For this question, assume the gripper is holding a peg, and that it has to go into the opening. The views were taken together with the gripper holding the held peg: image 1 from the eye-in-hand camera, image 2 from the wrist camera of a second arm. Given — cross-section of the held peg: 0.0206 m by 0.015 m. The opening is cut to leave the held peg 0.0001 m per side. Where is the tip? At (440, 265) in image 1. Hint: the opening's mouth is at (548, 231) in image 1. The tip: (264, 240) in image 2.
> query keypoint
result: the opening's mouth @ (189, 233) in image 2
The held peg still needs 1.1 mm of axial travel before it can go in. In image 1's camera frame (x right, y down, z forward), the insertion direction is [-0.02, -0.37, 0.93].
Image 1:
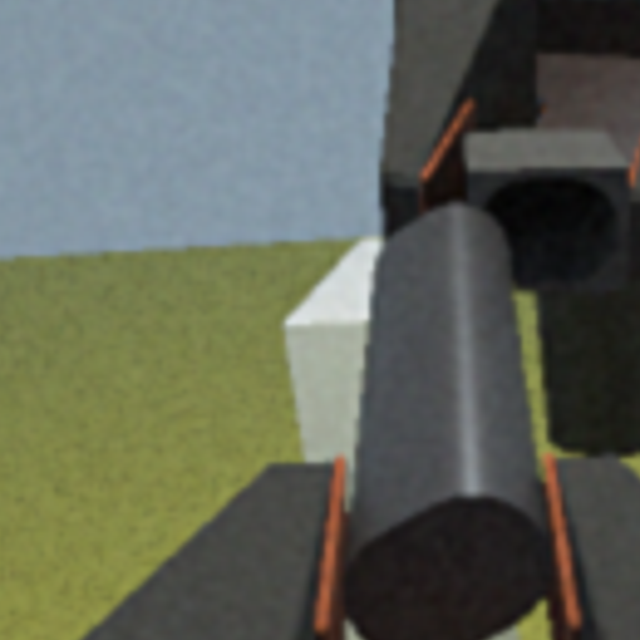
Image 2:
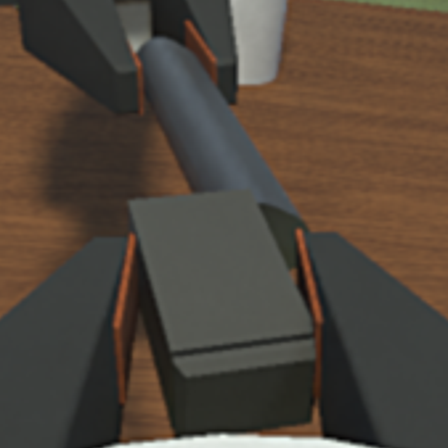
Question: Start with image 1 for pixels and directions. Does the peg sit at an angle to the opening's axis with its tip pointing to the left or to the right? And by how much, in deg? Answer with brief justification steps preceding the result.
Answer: Tip at (440, 265)
50 mm back along its center line: (443, 386)
If it were straight, that would be at (438, 344)
The difference has a component of 4.1 px to the right
At about 8.35 px/mm, that's 4.1 / 8.35 = 0.5 mm
Its rear end leans asin(0.5 / 50) = 1° that way, so its tip points to the left
Answer: 1° left
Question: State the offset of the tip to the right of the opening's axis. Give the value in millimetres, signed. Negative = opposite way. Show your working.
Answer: Tip at (440, 265), opening at (548, 231)
Gap along the axis ≈ 1.1 mm
Pushed straight in, it lands at (440, 264)
Its miss has a component of 107.7 px to the left
Scale that way ≈ 6.86 px/mm
Offset = 107.7 / 6.86 = 15.7 mm
Answer: -15.7
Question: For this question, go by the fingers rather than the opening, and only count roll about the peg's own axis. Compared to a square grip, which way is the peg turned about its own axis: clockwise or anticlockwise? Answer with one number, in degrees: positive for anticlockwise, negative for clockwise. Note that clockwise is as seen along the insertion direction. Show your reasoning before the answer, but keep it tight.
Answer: Across its tip, its midline runs from (381, 301) to (500, 229)
Square in the fingers, that would run from (370, 266) to (510, 264)
So it's rolled about 31° anticlockwise
Answer: 31
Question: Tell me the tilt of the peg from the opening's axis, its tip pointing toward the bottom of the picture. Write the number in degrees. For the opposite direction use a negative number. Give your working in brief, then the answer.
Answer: Tip at (440, 265)
50 mm back along its center line: (443, 386)
If it were straight, that would be at (438, 344)
The difference has a component of 42.2 px toward the bottom of the picture
At about 8.18 px/mm, that's 42.2 / 8.18 = 5.2 mm
Its rear end leans asin(5.2 / 50) = 6° that way, so its tip points toward the top of the picture
Answer: -6
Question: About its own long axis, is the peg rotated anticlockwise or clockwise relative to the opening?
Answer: Anticlockwise
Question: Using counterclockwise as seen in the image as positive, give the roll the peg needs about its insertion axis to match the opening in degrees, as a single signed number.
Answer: -31
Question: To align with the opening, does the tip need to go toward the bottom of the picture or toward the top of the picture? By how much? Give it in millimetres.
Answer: 4.8 mm up
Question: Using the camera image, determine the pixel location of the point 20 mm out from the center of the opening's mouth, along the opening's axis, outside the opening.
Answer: (556, 256)
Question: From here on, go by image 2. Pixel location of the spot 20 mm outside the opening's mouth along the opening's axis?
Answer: (170, 179)
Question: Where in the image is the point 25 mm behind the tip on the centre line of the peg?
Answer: (234, 186)
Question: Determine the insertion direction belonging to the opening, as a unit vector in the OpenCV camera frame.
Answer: [0.25, 0.63, -0.73]
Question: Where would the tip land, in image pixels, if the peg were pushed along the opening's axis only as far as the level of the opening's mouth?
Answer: (266, 243)
